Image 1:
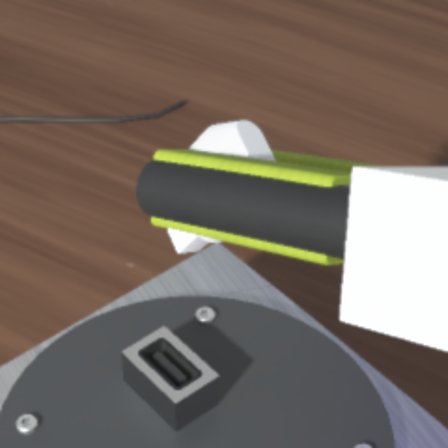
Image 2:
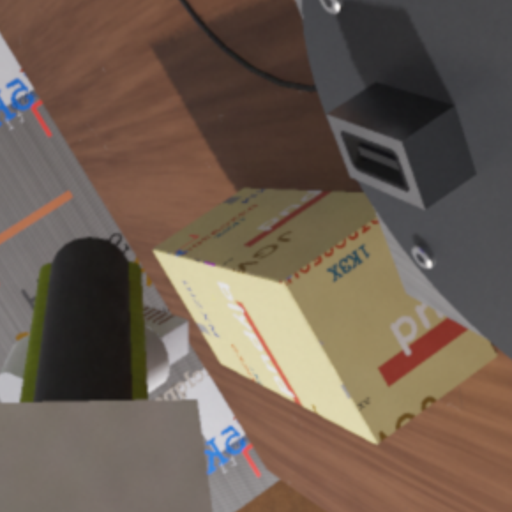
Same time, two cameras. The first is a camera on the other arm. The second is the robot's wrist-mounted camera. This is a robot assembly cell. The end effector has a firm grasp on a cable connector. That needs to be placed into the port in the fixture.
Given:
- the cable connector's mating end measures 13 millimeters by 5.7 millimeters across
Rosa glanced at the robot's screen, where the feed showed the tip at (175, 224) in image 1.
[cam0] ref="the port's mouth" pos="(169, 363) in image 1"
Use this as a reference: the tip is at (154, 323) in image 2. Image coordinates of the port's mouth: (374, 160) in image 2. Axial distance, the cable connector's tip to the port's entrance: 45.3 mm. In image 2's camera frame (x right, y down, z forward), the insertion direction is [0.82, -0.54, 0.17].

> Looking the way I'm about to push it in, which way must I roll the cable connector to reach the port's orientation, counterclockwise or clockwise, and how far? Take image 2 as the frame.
Counterclockwise, 9°.

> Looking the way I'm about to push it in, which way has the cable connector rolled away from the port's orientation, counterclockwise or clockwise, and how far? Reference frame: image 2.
Clockwise, 9°.

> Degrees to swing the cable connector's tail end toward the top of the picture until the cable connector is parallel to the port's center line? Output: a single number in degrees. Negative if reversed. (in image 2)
-2

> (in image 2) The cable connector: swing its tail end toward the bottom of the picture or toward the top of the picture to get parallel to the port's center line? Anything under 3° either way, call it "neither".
neither

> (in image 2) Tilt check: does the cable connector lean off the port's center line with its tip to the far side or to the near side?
far side

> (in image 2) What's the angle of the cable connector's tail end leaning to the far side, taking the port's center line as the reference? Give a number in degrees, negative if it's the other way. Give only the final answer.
-35

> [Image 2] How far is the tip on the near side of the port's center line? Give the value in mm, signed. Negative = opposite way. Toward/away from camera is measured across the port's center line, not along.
2.8

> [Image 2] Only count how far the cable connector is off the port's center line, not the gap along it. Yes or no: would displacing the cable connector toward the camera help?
No

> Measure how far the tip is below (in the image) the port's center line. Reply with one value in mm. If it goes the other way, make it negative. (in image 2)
1.9

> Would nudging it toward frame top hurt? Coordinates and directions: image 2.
No
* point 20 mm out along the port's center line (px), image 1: (168, 303)
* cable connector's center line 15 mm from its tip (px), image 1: (218, 183)
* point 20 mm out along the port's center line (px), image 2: (275, 226)
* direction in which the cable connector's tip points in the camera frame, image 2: [0.64, -0.33, 0.70]
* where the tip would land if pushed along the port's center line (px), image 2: (387, 166)
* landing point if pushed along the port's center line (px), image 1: (178, 372)

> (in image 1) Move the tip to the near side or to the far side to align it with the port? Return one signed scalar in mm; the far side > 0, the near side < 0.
2.7

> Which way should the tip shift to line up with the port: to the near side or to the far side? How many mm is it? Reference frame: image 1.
2.7 mm to the far side
